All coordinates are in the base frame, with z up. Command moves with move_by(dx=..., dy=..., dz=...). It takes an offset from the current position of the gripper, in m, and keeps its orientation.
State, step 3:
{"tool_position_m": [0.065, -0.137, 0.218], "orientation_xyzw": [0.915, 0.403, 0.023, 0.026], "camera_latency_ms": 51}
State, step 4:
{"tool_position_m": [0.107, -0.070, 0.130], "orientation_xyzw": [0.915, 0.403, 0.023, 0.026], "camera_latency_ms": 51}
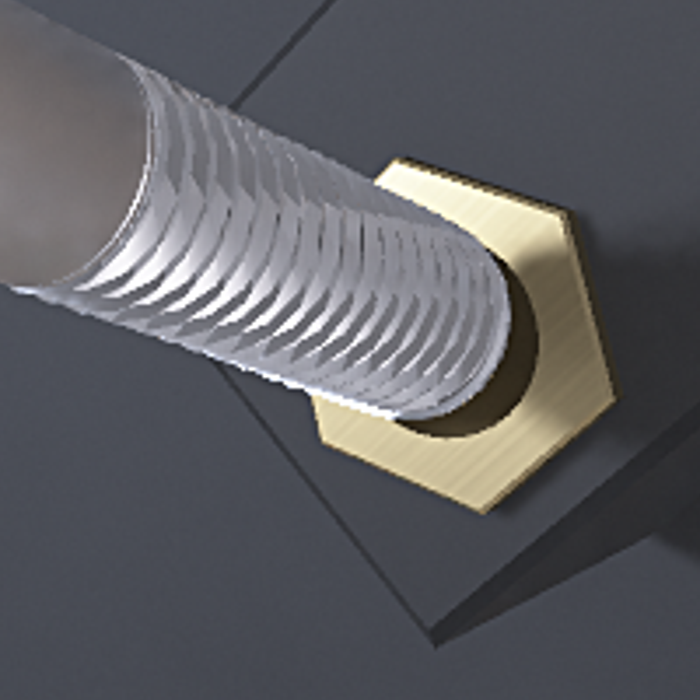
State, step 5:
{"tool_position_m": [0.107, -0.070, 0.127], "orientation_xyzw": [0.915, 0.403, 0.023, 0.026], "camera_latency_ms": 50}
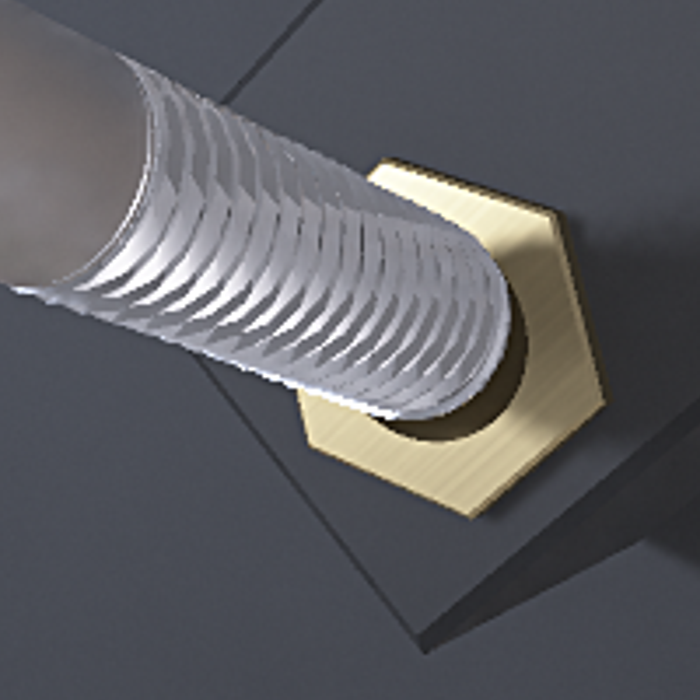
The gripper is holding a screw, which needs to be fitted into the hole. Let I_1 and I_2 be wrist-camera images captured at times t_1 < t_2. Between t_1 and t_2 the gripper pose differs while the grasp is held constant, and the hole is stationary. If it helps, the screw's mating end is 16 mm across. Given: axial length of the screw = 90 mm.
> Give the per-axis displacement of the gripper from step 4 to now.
[0.000, 0.000, -0.003]
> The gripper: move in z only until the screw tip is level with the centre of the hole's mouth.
move_by(dx=0.000, dy=0.000, dz=-0.010)
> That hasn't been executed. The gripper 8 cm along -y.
move_by(dx=0.000, dy=-0.080, dz=0.000)
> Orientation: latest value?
[0.915, 0.403, 0.023, 0.026]
